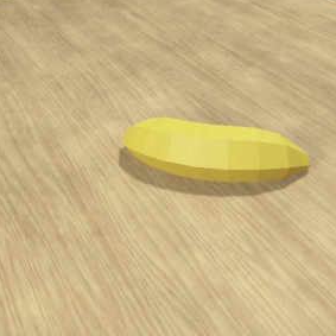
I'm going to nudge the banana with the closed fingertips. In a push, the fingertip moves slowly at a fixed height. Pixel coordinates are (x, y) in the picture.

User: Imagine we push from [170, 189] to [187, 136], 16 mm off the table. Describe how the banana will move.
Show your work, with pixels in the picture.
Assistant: In the picture, it goes mostly up.
The center of mass is at [207, 149].
The push's line passes left of the center of mass.
Pushing up, left of the center of mass, turns it clockwise.
Answer: It slides, and turns clockwise by about 35° (seen from above).
